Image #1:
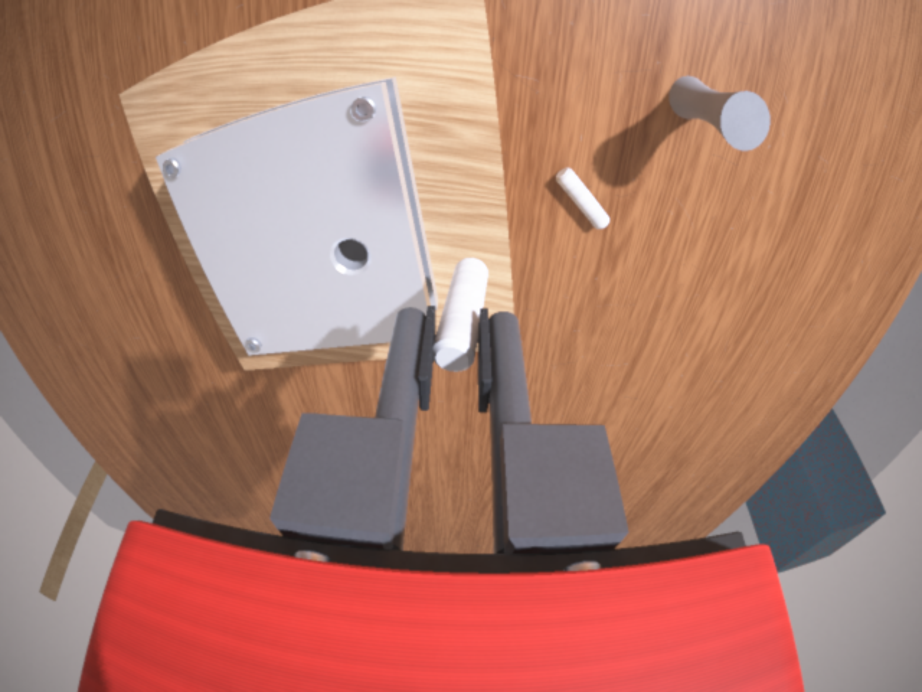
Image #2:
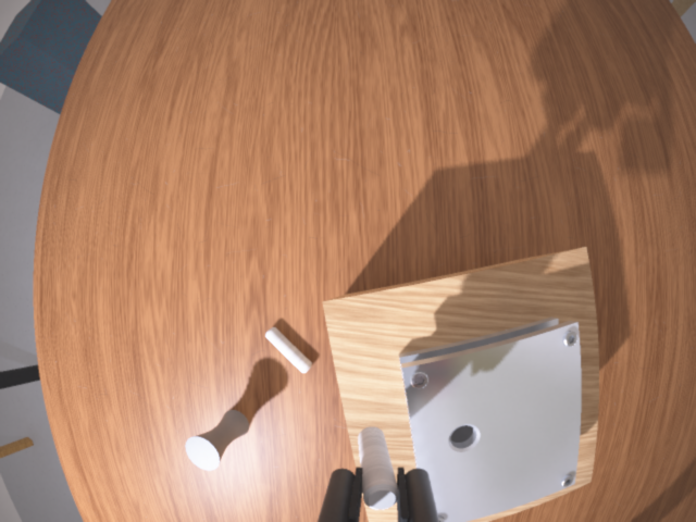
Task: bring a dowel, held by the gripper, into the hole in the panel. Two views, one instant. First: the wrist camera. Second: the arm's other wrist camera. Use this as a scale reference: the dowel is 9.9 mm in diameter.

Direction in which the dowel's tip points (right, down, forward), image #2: [-0.01, 0.06, 1.00]
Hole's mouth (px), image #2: (464, 438)
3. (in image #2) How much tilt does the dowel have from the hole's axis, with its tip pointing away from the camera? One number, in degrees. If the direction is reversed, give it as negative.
-2
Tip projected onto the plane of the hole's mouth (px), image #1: (471, 269)
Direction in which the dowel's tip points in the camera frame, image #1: [0.13, -0.65, 0.75]
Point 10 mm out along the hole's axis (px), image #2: (470, 450)
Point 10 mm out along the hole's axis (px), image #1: (342, 274)
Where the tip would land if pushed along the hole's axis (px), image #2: (371, 435)
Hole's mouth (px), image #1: (350, 256)
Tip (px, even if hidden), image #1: (471, 270)
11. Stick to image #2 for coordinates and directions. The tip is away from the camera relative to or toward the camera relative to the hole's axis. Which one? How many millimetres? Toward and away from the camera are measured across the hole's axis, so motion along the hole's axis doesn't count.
Toward, 12 mm
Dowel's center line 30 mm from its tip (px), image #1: (457, 333)
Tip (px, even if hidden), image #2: (371, 436)
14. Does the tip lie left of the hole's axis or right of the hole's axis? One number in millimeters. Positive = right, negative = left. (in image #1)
36
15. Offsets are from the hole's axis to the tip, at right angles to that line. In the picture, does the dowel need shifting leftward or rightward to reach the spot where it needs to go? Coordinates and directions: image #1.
It needs shifting leftward.
